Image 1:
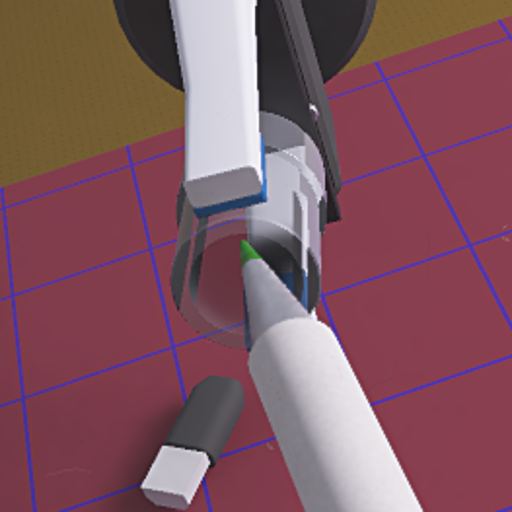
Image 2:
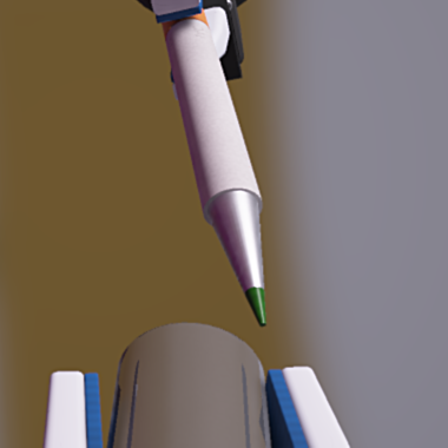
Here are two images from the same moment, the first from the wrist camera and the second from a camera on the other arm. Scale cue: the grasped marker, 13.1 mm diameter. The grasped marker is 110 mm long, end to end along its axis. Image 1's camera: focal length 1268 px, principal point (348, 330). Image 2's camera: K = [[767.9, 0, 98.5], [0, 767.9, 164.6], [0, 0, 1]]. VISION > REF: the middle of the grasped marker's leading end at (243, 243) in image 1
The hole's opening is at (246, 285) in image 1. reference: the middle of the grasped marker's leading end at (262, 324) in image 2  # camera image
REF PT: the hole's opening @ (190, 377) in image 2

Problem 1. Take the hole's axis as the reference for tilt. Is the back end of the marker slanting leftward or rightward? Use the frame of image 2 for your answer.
It slants leftward.

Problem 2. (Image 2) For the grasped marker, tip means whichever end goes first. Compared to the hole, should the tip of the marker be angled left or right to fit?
Left.

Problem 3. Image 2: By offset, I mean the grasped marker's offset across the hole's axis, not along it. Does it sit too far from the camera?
No.

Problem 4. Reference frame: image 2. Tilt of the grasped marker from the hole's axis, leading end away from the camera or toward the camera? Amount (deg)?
away, 14°

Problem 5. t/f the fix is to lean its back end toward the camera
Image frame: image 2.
false

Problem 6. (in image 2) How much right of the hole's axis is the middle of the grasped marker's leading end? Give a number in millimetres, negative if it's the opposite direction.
+13.7

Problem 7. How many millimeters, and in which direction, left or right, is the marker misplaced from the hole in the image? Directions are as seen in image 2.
13.7 mm, right
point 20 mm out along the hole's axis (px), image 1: (242, 342)
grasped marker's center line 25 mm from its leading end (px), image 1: (282, 332)
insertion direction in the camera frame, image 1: [-0.04, -0.49, 0.87]
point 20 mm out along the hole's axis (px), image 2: (191, 307)
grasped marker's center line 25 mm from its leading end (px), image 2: (237, 228)
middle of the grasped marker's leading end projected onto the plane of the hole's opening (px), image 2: (267, 370)
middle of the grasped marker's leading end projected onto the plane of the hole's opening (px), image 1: (245, 212)

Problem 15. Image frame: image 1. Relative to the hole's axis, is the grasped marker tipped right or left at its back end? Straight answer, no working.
right

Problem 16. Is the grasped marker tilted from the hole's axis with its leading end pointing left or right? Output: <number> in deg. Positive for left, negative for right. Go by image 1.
+16
